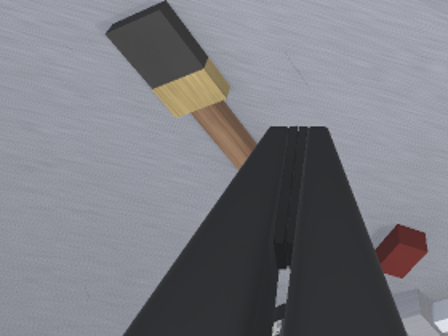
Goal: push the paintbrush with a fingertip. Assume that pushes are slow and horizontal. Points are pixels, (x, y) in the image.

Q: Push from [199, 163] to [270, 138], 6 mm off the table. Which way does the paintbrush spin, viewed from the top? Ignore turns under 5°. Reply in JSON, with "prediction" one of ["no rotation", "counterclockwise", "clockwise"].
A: {"prediction": "counterclockwise"}

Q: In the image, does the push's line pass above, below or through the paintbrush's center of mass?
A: Below it

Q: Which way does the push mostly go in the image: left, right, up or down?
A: right
